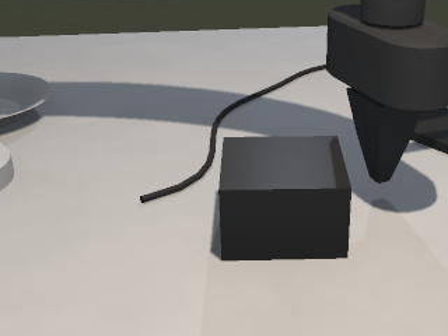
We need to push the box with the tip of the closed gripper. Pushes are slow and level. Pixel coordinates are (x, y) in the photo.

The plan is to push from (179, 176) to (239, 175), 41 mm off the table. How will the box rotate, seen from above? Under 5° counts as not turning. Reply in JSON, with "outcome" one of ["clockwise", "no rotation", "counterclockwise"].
{"outcome": "no rotation"}
